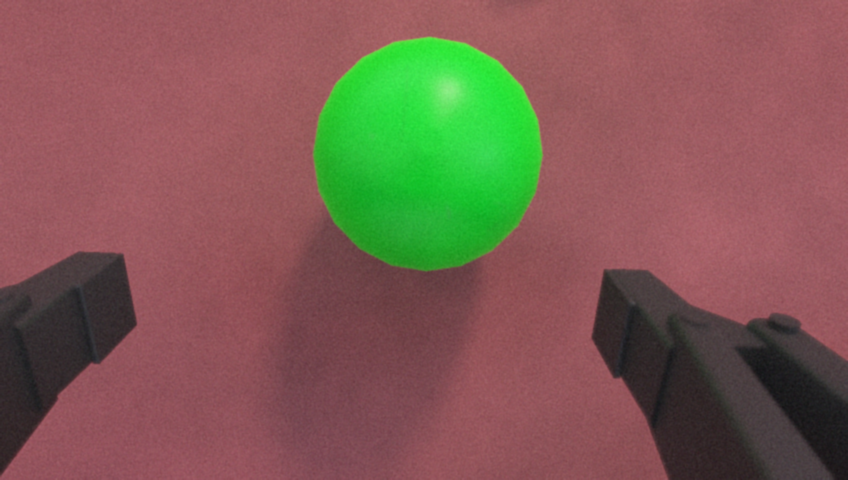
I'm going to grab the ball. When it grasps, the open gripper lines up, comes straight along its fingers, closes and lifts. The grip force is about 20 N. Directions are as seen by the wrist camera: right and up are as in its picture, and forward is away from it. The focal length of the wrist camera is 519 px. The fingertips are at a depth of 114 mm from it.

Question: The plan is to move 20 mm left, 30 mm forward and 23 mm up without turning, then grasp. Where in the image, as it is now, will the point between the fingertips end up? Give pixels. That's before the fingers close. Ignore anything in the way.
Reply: [306, 203]

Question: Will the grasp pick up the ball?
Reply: No

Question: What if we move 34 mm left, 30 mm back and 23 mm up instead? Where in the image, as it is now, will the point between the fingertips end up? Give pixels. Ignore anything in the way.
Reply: [133, 175]
